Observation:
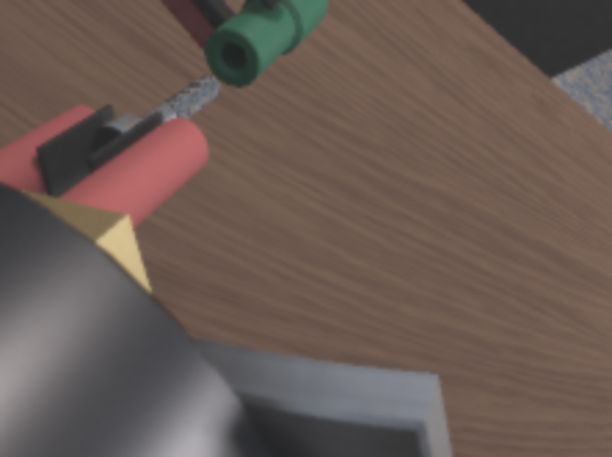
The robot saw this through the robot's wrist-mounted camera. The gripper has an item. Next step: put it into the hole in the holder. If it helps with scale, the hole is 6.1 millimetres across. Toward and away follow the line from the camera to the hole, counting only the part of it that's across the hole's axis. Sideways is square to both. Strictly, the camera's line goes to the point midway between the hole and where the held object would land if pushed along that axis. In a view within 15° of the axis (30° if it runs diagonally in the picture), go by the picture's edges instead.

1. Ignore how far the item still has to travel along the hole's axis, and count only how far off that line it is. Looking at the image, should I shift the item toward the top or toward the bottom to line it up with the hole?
Shift it toward the top of the image.
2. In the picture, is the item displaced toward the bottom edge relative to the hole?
Yes
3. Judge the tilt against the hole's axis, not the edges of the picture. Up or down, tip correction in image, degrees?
Up 5.0°
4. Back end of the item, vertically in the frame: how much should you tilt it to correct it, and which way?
5.0°, down
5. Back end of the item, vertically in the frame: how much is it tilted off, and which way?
5.0°, up
